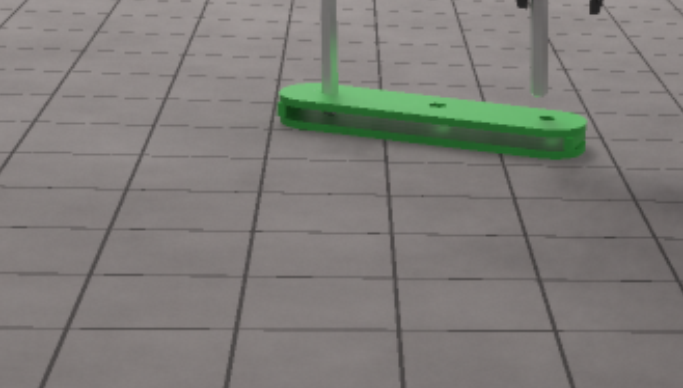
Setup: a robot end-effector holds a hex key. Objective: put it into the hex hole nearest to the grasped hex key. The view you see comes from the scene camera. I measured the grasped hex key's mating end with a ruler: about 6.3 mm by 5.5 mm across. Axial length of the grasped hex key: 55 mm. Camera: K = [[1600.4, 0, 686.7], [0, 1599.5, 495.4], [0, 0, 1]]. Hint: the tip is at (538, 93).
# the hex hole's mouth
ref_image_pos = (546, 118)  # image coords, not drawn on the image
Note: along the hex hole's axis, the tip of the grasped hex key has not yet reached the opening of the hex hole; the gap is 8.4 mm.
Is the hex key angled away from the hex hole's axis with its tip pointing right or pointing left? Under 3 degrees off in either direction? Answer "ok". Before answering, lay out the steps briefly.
Tip at (538, 93)
30 mm back along its center line: (539, 11)
If it were straight, that would be at (542, 7)
The difference has a component of 2.7 px left
At about 2.9 px/mm, that's 2.7 / 2.9 = 0.9 mm
Its top leans asin(0.9 / 30) = 2° that way, so its tip points right
Answer: ok
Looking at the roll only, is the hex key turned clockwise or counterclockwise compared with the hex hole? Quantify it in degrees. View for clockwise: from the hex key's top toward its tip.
Unclear from this view: probably between 4 degrees counterclockwise and 58 degrees counterclockwise. A closer look or another angle would help.
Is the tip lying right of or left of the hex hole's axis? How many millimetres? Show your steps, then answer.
Tip at (538, 93), hex hole at (546, 118)
Gap along the axis ≈ 8.4 mm
Pushed straight in, it lands at (538, 117)
Its miss has a component of 8.9 px left
Scale that way ≈ 2.8 px/mm
Offset = 8.9 / 2.8 = 3.2 mm
Answer: Left, 3.2 mm
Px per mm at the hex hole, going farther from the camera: 0.7
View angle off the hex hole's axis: 77 degrees
